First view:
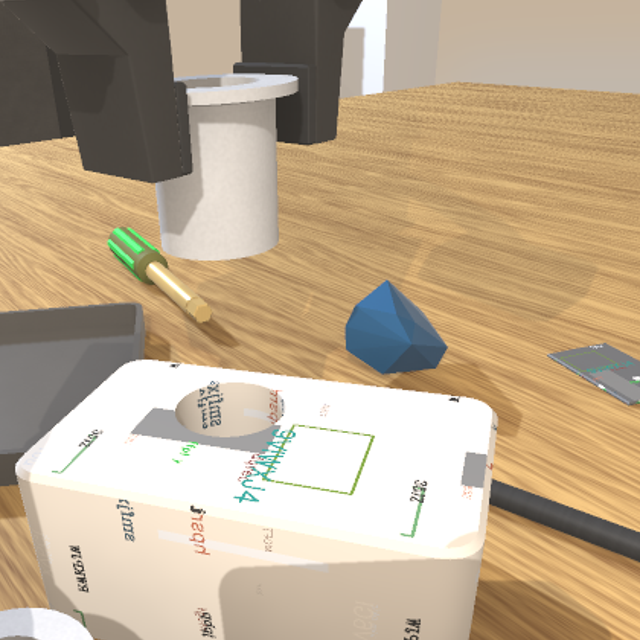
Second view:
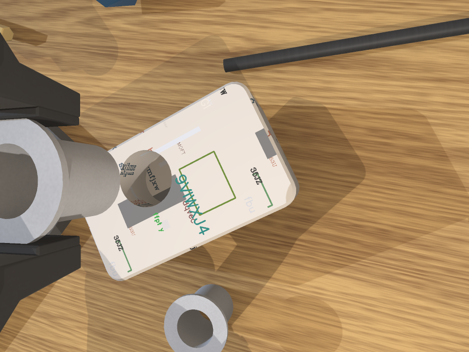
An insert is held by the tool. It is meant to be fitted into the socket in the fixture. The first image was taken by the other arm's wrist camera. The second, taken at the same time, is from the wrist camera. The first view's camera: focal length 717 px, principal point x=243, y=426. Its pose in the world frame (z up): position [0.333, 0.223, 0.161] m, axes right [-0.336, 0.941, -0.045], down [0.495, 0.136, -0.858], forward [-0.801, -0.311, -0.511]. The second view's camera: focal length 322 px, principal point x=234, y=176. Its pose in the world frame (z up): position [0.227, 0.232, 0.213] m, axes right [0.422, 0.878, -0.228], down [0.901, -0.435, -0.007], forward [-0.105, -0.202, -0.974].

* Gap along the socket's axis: 40 mm
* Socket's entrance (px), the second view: x=145, y=178

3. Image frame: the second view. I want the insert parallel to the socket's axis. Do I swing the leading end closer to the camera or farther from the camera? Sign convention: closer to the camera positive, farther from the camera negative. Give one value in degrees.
0
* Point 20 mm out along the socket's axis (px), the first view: x=225, y=329
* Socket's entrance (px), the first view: x=230, y=407
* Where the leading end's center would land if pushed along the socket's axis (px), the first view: x=230, y=409
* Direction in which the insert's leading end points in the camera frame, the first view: [0.05, 0.86, 0.51]

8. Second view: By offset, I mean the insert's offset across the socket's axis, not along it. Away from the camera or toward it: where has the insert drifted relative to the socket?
Toward it

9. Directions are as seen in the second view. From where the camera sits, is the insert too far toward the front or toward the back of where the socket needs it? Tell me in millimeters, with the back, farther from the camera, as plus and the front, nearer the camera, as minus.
-1 mm
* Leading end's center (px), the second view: x=88, y=180
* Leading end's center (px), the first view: x=220, y=242
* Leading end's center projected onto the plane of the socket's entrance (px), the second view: x=146, y=179
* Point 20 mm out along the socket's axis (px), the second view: x=120, y=178
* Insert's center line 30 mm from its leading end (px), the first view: x=209, y=82
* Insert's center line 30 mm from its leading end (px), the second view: x=6, y=181

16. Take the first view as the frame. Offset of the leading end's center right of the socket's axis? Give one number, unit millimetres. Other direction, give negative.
0
